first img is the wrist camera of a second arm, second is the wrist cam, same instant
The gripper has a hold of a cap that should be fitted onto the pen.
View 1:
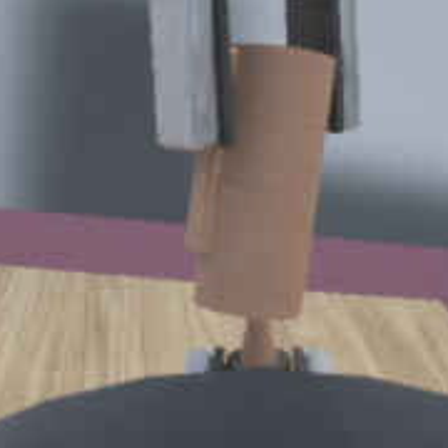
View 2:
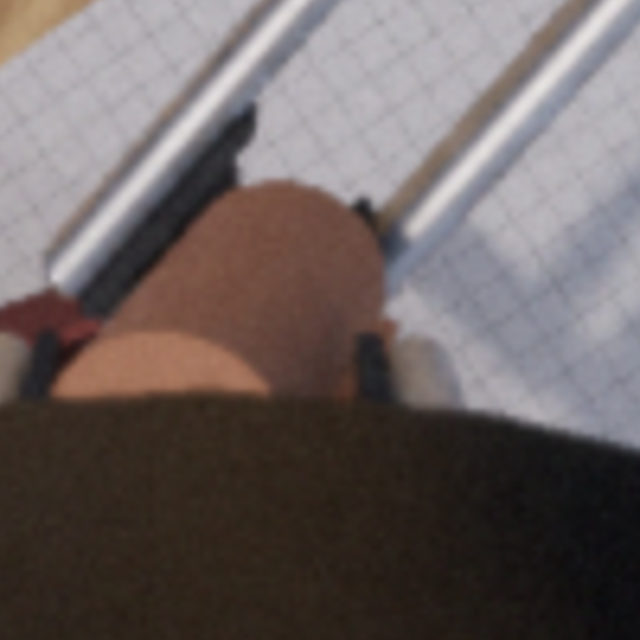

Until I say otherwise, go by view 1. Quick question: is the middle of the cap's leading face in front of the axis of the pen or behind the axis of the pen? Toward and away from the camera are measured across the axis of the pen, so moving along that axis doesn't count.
In front
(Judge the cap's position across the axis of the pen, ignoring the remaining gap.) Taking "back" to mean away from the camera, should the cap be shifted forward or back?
back
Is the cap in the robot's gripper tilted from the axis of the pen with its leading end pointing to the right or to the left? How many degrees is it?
8° left
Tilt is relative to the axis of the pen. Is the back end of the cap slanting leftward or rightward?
It slants rightward.
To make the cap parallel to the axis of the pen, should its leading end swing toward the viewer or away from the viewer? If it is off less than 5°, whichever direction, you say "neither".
Away
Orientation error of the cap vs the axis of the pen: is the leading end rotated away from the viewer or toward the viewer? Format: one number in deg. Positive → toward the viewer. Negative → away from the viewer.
11
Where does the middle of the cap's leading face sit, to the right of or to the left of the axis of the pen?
Left
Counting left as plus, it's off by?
2.1 mm
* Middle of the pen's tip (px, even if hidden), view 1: (258, 312)
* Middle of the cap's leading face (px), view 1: (246, 308)
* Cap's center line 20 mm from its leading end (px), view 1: (262, 190)
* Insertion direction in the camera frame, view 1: [0.00, 0.96, 0.27]
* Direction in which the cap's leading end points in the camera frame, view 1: [-0.13, 0.99, 0.08]
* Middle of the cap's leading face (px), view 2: (284, 279)
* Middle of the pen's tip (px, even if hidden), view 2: (166, 363)
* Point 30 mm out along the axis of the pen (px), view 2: (158, 467)
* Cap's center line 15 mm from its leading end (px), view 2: (248, 332)
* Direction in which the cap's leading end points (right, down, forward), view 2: [0.24, -0.20, 0.95]
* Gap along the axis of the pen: 5.8 mm
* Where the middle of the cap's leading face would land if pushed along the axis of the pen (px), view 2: (282, 264)
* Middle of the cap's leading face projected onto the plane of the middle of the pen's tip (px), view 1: (246, 340)
